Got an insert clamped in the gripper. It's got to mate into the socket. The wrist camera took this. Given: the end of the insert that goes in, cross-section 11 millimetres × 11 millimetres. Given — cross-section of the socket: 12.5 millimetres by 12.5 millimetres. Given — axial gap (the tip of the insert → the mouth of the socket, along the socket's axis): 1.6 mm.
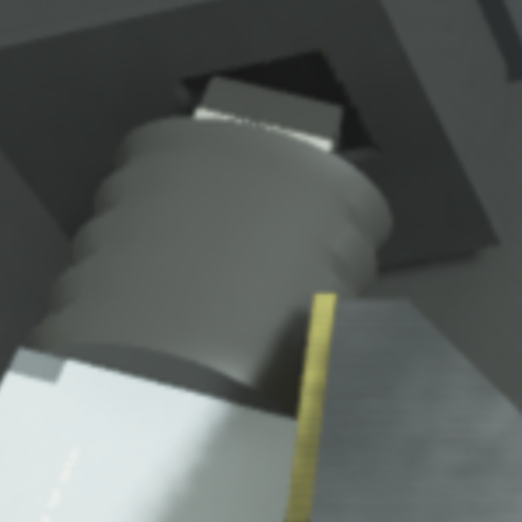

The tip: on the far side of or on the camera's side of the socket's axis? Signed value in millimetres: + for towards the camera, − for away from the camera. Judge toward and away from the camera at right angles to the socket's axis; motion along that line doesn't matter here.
-1

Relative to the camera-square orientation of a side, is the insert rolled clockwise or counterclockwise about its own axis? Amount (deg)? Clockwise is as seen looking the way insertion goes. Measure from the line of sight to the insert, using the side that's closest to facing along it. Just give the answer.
11° counterclockwise

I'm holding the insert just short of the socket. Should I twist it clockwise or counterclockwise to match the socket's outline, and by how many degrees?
Counterclockwise, 25 degrees.

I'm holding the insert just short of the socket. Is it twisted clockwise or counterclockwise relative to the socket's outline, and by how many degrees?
Clockwise, 25 degrees.

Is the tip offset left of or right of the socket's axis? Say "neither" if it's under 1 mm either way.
neither

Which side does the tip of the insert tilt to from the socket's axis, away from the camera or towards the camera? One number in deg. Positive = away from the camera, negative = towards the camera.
5

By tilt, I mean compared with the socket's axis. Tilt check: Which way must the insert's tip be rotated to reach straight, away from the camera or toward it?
The tip must be rotated 5° toward the camera.

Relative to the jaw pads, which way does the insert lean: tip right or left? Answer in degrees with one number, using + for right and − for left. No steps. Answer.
13

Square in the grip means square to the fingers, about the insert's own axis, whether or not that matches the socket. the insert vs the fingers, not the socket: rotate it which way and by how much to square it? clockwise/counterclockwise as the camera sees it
counterclockwise, 7°

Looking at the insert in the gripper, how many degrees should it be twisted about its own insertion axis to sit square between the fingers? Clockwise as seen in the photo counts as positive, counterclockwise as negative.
-7°

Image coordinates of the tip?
(274, 137)

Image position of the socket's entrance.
(277, 119)

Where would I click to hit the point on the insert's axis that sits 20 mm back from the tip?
(205, 311)

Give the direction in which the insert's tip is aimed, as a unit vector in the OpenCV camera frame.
[0.26, -0.70, 0.66]

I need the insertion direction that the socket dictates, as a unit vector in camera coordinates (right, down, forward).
[0.08, -0.79, 0.60]

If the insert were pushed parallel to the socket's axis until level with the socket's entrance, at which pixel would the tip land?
(275, 122)

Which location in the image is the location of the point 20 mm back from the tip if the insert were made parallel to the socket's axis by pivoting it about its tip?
(251, 333)
